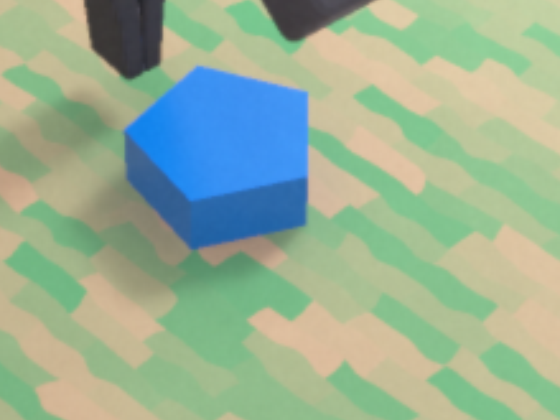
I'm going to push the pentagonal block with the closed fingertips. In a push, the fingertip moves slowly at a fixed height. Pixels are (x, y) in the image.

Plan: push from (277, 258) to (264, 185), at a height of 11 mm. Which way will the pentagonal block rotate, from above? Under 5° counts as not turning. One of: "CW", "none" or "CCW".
CCW
